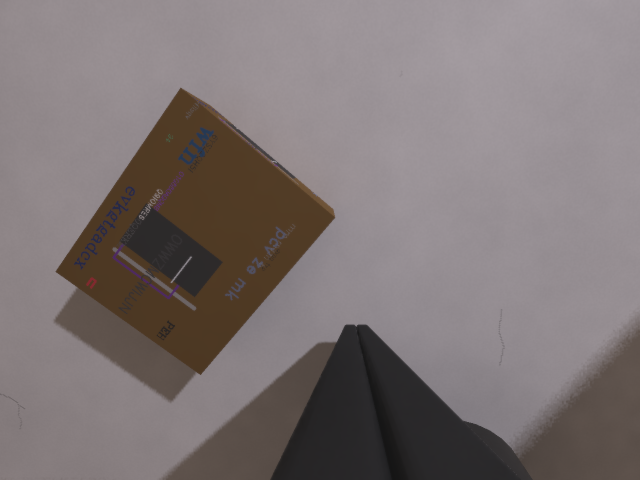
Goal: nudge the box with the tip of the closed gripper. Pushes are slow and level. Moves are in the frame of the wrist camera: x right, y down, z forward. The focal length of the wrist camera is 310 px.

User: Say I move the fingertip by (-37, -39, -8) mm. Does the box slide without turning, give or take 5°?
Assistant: No

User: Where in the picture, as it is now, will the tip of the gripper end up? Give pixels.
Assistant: (245, 227)

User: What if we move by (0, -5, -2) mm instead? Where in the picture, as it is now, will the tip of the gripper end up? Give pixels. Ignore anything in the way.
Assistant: (356, 327)
